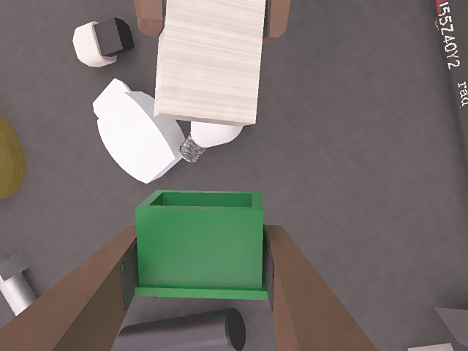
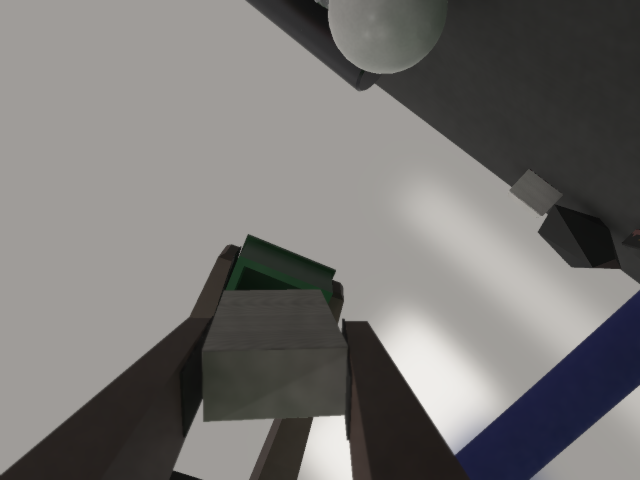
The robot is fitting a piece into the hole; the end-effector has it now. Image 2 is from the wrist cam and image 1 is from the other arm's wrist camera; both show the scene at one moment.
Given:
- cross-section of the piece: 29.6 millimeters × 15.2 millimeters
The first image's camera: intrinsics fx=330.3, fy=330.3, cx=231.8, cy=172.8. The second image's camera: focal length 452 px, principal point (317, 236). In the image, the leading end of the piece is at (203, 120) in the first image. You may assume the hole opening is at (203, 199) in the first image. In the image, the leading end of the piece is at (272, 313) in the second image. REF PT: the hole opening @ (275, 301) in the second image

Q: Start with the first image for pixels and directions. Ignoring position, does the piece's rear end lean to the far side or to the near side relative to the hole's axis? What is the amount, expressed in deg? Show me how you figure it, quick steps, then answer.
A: If it were straight, the piece would be seen about 88° from end-on
It's seen about 95° from end-on
Its rear end leans 95 - 88 = 7° to the far side, so its tip points to the near side
So: 7 degrees to the far side

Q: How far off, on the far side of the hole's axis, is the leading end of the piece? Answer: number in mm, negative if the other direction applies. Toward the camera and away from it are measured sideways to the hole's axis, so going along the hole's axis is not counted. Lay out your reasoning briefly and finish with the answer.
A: The first image: tip at (203, 120), hole at (203, 199)
The second image: tip at (272, 313), hole at (275, 301)
Let g be the gap along the axis, d the offset away from the first image's camera, and s the offset to the right in the first image
s ≈ 0.2 mm
In the first image it looks 25.0 mm out along the axis: 0.97 g + 0.26 d = 25.0
In the second image it looks 3.9 mm out along the axis: 0.37 g - 0.93 d = 3.9
Solving: g = 24.3 mm, d = 5.5 mm
So: 5.5

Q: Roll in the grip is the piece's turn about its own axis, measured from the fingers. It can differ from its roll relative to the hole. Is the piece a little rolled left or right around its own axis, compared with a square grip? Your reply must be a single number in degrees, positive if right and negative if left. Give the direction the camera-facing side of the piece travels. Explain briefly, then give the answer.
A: Across its tip, its midline runs from (156, 115) to (246, 125)
Square in the fingers, that would run from (156, 115) to (246, 125)
So it's rolled about 0°
So: 0

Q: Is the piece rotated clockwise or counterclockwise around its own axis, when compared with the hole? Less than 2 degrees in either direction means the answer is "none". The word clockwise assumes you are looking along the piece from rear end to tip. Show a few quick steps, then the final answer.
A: Across its tip, its midline runs from (156, 115) to (246, 125)
Matched to the hole, that would run from (157, 117) to (249, 124)
So it's rolled about 22° counterclockwise
So: Counterclockwise

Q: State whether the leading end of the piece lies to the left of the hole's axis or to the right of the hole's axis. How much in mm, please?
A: 0.2 mm right

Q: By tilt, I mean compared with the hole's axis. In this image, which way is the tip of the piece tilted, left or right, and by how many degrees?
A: Left, 5 degrees
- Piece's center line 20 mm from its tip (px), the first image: (208, 56)
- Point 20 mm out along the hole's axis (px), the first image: (203, 135)
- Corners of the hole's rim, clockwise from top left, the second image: (244, 265), (322, 297), (305, 335), (228, 304)
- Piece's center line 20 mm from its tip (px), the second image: (273, 335)
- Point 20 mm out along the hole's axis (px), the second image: (269, 323)
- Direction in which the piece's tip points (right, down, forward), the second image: [-0.11, -0.13, 0.98]
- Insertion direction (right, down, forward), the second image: [0.00, -0.23, 0.97]
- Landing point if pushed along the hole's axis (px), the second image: (279, 287)
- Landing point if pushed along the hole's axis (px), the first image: (204, 194)

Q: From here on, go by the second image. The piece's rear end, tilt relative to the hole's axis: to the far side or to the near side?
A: Near side

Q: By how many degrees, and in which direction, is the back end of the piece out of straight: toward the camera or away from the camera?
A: 7°, toward the camera

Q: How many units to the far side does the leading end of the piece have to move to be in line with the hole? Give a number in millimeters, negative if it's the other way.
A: 5.6
